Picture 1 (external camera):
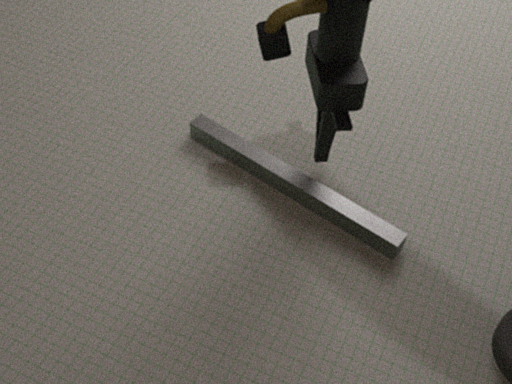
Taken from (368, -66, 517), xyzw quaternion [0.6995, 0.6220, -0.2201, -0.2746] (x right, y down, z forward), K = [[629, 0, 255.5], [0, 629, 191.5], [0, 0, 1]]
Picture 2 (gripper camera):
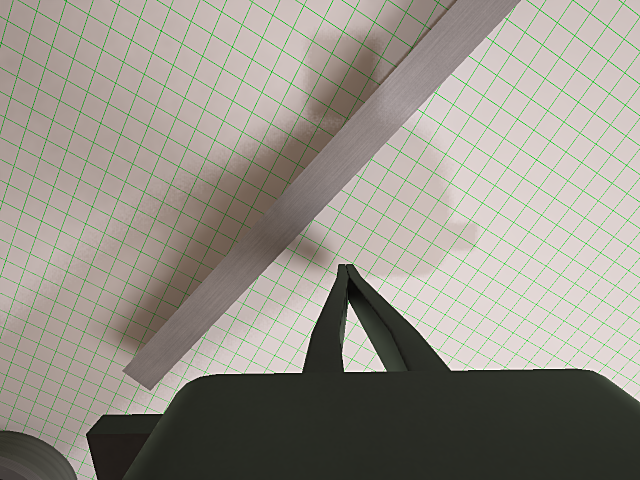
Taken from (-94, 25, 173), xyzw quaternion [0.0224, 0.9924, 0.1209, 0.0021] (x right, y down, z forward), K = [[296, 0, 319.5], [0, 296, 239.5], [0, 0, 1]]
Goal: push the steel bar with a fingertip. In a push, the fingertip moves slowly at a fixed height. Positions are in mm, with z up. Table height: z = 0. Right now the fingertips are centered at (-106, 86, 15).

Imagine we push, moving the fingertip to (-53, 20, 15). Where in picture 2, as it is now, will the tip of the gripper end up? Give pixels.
(239, 161)

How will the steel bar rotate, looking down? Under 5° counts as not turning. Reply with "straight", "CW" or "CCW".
CW
